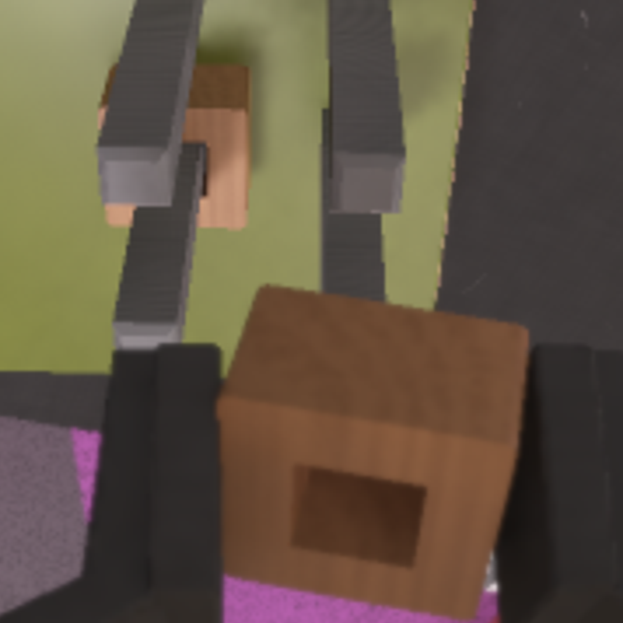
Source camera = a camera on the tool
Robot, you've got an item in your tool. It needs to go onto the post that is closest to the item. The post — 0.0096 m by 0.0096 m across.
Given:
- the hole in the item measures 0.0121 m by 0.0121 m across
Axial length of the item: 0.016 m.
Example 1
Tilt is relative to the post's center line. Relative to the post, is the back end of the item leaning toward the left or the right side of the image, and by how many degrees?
Toward the left side, 11 degrees
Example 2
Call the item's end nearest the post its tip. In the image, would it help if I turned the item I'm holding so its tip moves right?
No
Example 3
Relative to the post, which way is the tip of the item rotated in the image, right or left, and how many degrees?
Right, 11 degrees
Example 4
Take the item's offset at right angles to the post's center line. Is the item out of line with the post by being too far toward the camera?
Yes
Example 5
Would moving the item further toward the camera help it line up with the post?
No
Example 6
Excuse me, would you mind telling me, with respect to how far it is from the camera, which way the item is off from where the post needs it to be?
Too near the camera
